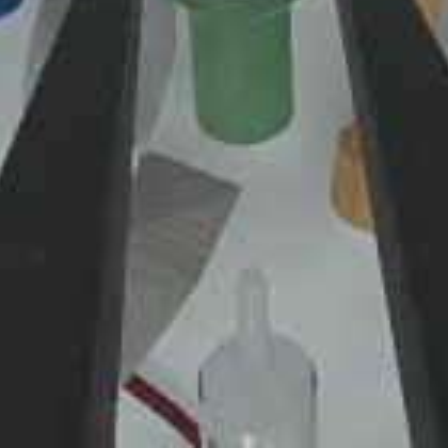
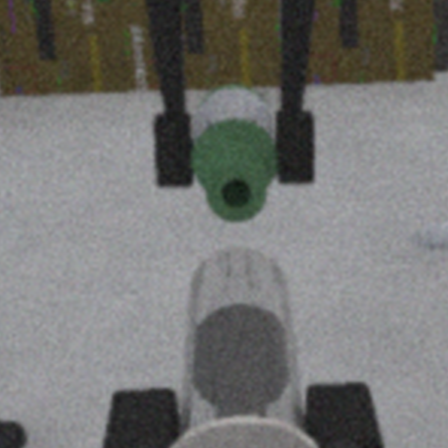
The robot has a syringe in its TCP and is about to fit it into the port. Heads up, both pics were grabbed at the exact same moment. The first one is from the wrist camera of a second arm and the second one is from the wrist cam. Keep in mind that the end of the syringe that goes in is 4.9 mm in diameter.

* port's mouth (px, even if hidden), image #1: (244, 110)
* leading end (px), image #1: (252, 277)
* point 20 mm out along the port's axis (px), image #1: (250, 231)
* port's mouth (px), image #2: (236, 193)
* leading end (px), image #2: (238, 254)
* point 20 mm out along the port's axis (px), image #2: (237, 226)
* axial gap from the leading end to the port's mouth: 29.8 mm
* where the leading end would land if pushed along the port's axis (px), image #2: (235, 202)
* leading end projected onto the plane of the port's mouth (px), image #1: (242, 101)

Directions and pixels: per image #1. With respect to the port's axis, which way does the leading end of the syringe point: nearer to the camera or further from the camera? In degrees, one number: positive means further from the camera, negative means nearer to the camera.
1

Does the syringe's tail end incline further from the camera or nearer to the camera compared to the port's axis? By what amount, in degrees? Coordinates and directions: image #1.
nearer, 1°

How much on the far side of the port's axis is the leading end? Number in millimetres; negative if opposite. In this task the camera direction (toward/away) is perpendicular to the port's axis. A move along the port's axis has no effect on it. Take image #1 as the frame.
1.9

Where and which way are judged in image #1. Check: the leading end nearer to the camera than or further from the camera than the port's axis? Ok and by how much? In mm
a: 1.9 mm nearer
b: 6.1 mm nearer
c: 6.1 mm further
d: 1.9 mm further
d
